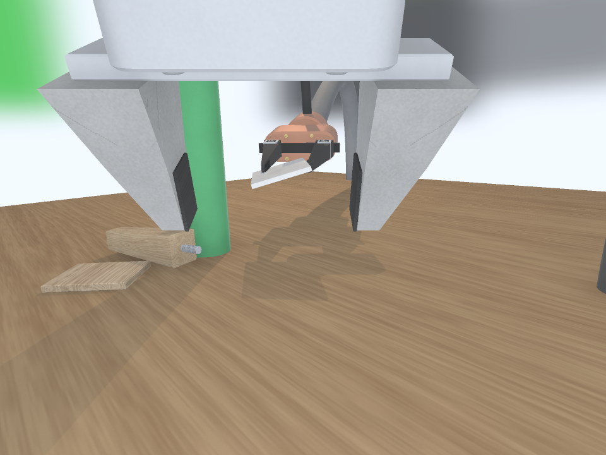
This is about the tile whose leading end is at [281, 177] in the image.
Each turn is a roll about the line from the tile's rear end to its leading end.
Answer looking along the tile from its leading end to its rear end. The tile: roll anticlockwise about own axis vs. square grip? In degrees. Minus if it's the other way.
15

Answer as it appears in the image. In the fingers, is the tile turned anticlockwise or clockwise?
Anticlockwise

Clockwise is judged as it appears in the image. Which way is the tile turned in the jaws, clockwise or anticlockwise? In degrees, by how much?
15 degrees anticlockwise

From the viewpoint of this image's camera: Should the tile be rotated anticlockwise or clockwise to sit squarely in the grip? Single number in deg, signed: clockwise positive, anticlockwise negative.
15
